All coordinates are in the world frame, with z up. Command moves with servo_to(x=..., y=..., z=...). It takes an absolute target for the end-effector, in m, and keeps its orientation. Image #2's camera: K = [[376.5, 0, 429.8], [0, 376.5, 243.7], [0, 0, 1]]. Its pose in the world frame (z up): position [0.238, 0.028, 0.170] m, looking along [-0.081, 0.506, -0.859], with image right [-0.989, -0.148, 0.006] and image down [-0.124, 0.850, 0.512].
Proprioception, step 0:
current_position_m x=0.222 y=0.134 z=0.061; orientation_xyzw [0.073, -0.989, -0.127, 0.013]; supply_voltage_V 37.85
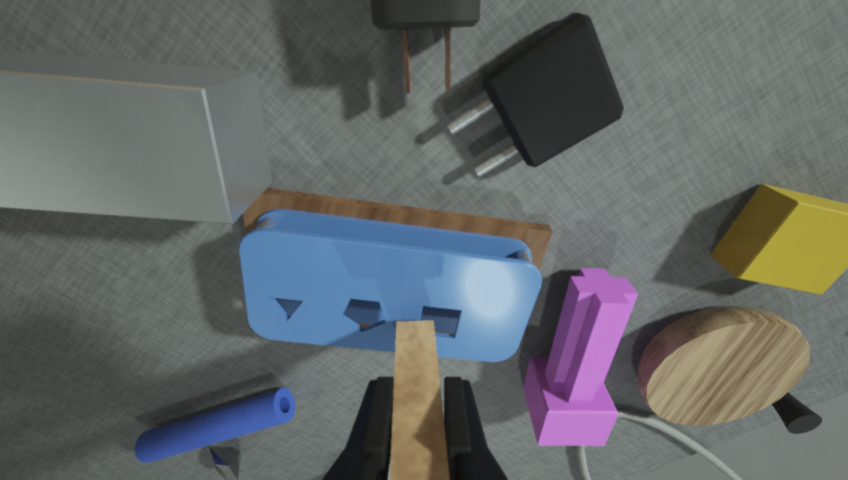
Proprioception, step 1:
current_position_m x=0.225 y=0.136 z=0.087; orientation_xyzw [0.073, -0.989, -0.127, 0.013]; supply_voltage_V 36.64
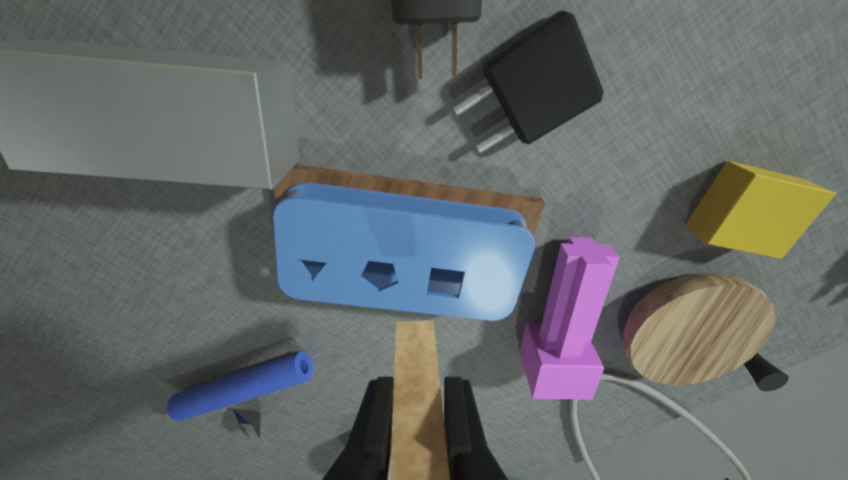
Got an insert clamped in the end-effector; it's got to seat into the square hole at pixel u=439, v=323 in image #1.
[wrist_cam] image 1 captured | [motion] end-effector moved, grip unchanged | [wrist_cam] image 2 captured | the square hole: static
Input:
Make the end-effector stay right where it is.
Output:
servo_to(x=0.225, y=0.136, z=0.087)
